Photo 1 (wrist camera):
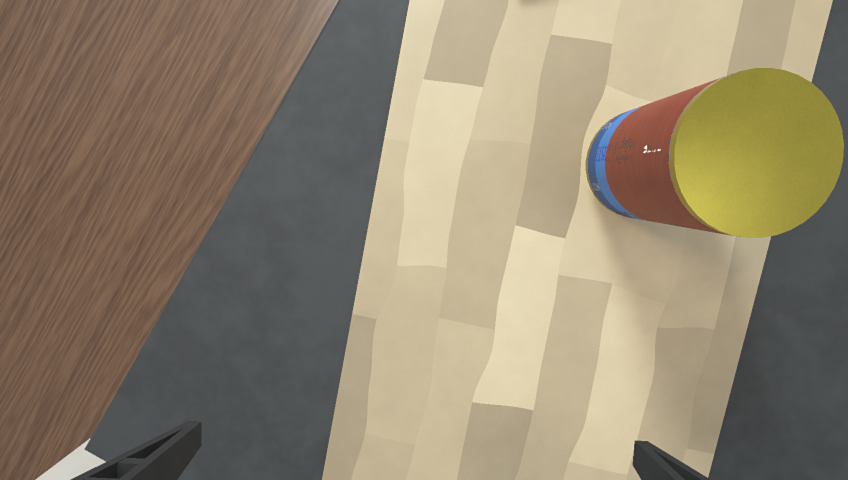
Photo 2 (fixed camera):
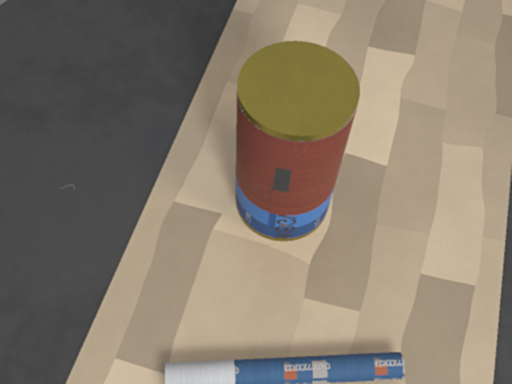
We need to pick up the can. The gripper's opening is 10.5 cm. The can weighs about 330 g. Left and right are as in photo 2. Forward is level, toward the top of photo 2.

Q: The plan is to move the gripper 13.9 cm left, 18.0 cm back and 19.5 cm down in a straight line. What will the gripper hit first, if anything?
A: The can
